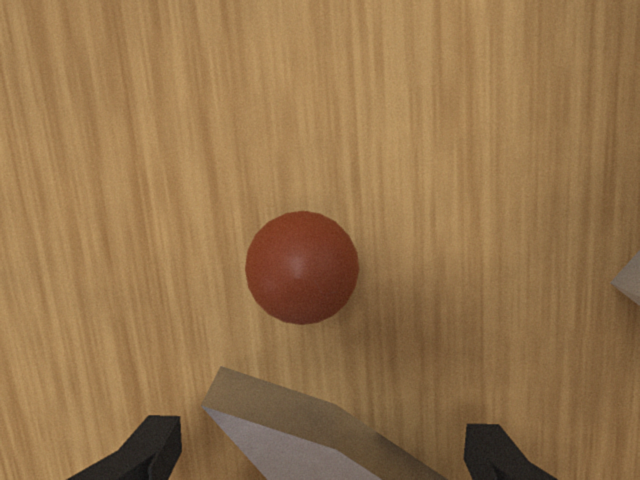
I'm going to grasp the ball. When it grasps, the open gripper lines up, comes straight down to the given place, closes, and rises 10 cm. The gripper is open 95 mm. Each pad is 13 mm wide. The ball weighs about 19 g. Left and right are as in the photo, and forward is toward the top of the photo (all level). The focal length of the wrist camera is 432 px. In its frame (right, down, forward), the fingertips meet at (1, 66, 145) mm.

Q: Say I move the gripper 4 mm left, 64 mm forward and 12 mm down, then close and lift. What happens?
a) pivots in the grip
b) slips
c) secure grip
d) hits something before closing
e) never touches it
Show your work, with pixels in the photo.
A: Open fingertips: (169, 239) and (454, 245)
Their height above the table: 24 mm
Way in: clear.
The fingers overlap it by 15 mm from their tips.
Width at the pads: 36 mm
Once gripped, the pads press on it about 15° from head-on.
Weight: about 19 g
Center of mass: (302, 267), 10 mm horizontally from the middle of where it's gripped
The pads can hold that.
Answer: c
